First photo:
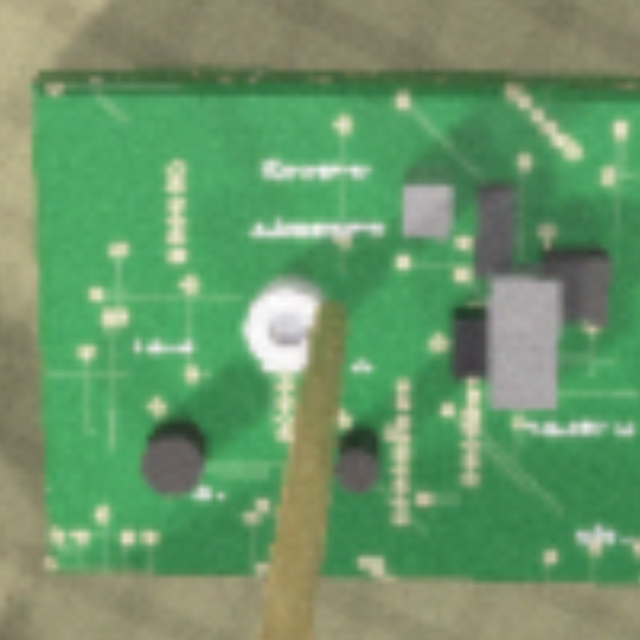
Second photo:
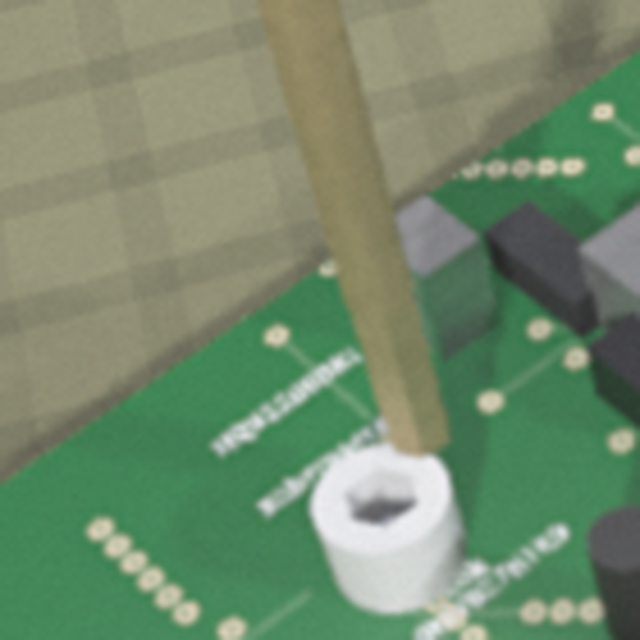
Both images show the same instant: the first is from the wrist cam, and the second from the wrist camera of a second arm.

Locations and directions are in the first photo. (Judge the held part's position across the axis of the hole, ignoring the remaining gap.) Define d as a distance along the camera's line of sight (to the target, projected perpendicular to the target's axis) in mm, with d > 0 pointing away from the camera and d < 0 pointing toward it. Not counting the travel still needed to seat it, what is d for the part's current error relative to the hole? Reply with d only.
-1.9
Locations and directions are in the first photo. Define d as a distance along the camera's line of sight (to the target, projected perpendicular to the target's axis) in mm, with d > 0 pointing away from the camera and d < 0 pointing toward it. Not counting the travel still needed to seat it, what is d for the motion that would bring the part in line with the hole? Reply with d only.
1.9
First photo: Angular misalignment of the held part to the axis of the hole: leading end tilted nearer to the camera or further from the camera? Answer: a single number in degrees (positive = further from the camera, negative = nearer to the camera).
-1
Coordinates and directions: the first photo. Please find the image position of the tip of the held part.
[329, 315]
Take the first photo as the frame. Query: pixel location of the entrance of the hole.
[287, 330]
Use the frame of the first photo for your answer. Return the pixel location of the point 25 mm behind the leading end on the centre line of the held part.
[315, 419]
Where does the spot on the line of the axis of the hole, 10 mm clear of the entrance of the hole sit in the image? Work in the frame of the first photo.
[279, 367]
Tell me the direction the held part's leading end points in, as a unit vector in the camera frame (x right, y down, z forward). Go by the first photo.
[0.09, -0.48, 0.87]
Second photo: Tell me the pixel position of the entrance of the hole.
[381, 497]
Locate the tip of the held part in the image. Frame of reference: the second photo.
[420, 437]
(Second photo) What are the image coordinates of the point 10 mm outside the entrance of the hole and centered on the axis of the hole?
[333, 352]
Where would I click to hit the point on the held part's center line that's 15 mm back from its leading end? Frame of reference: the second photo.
[356, 212]
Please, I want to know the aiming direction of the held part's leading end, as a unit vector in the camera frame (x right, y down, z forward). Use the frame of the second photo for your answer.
[0.04, 0.61, 0.79]
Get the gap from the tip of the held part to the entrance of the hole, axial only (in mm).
0.2
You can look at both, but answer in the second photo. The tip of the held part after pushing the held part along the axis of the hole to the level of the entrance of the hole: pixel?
[420, 439]
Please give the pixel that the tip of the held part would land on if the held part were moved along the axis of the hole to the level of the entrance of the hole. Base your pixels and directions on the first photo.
[330, 314]
